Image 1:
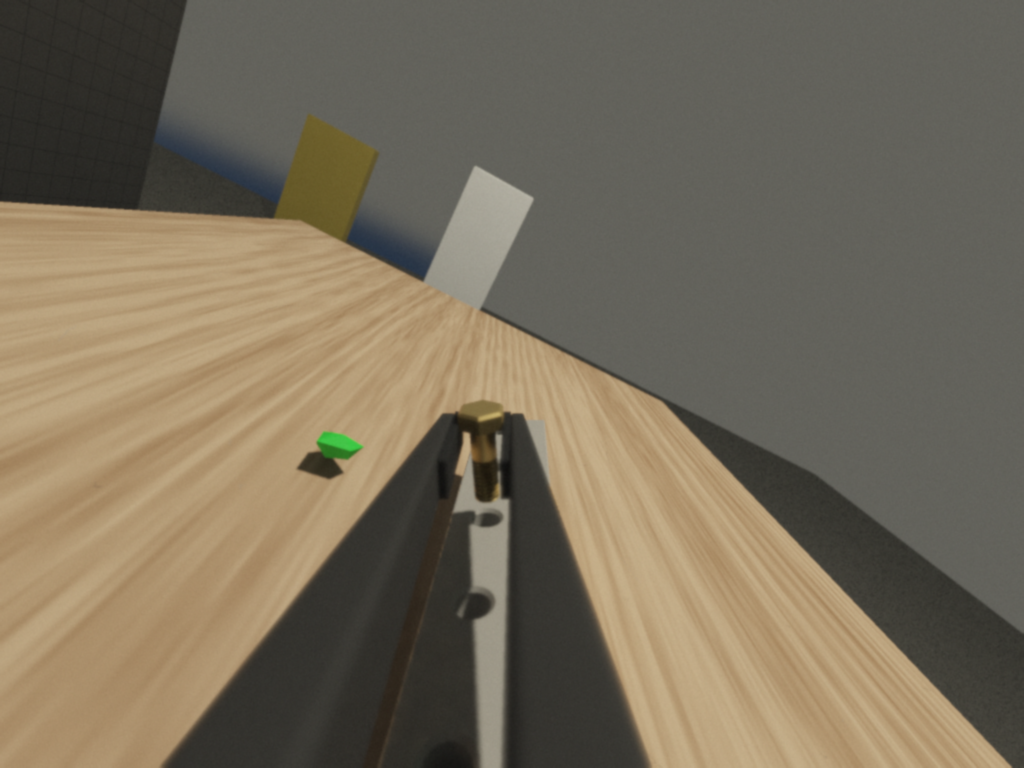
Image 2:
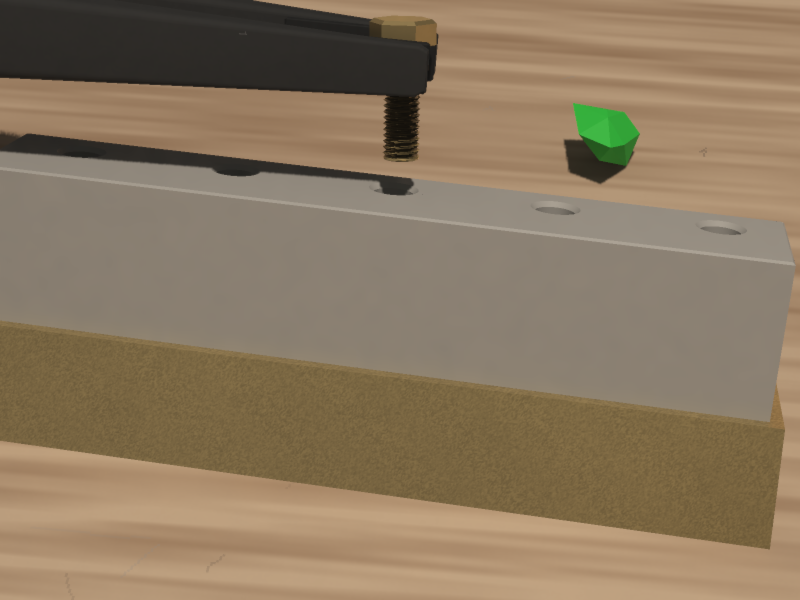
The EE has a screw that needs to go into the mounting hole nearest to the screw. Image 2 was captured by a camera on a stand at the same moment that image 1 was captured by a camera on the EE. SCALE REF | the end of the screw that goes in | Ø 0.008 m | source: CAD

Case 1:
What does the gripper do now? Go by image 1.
Tilt the screw's tail end 3° right and 4° farther from the camera, pivoting on its tip. Move the screw 1 mm closer to the camera. Then guide it straight in.
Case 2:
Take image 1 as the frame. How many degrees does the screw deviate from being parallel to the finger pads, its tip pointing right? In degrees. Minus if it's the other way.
2
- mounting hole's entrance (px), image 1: [486, 517]
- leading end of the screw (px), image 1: [487, 496]
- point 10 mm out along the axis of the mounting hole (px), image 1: [485, 489]
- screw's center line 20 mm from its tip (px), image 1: [483, 439]
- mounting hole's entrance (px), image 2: [393, 188]
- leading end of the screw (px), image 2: [401, 158]
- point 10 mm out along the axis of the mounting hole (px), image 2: [397, 143]
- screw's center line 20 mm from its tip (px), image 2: [402, 66]
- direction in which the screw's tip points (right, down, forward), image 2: [-0.01, 0.96, 0.27]
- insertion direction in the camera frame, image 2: [-0.08, 0.95, 0.32]
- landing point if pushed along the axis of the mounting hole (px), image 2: [398, 189]
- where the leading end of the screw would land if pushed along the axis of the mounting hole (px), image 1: [487, 515]
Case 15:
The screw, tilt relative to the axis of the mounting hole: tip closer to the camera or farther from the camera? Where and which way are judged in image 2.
closer
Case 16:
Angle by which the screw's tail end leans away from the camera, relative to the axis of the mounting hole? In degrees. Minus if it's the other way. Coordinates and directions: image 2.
3
